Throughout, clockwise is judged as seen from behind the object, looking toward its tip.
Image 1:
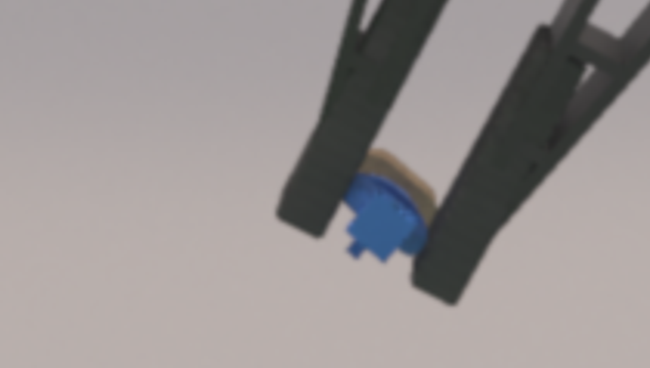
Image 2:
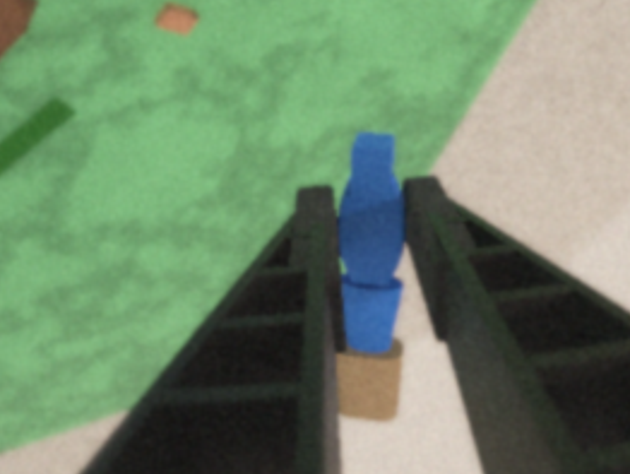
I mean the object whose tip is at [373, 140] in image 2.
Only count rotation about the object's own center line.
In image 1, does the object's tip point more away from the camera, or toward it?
Toward
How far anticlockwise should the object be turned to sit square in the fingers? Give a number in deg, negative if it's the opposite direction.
-13
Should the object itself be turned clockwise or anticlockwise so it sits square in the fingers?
Clockwise
